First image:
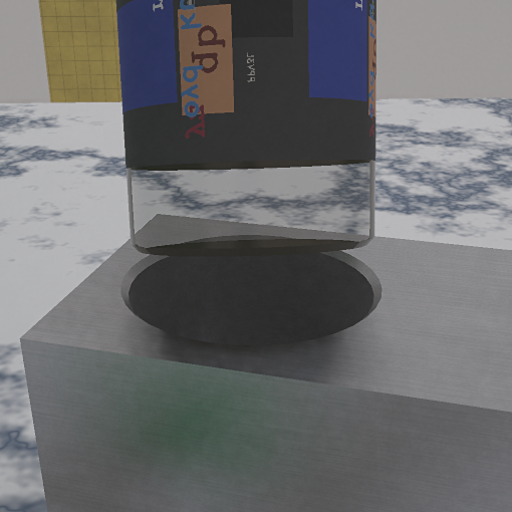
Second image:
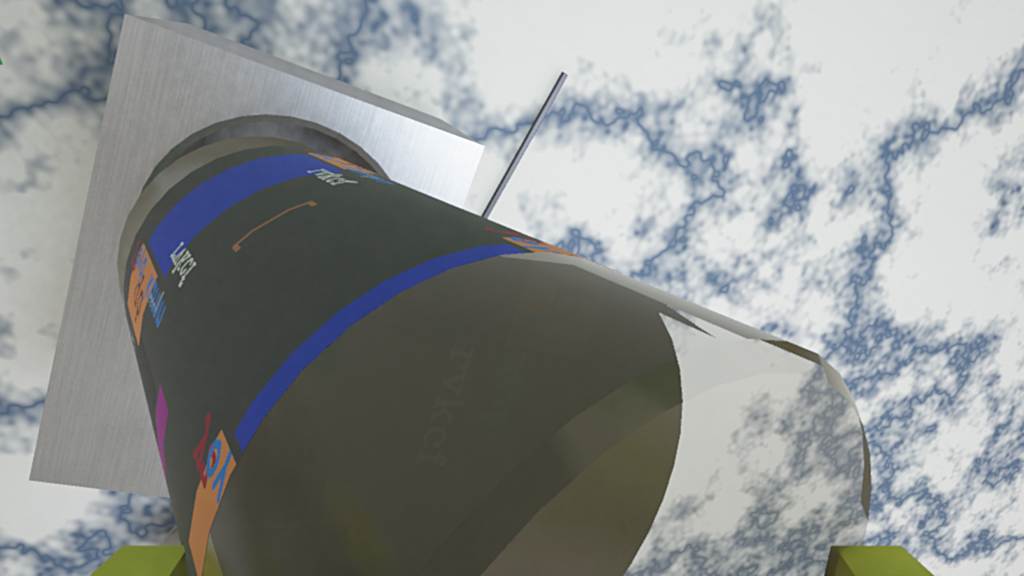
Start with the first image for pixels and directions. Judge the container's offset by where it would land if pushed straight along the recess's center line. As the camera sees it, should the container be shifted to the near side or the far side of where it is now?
the far side
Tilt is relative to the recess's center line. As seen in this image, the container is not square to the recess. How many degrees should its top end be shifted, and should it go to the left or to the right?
2 degrees, to the right
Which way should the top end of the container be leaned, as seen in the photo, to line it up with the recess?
Right
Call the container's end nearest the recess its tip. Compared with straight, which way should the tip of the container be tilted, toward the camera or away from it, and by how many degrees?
Away from the camera, 18°
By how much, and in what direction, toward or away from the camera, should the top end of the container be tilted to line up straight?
18° toward the camera
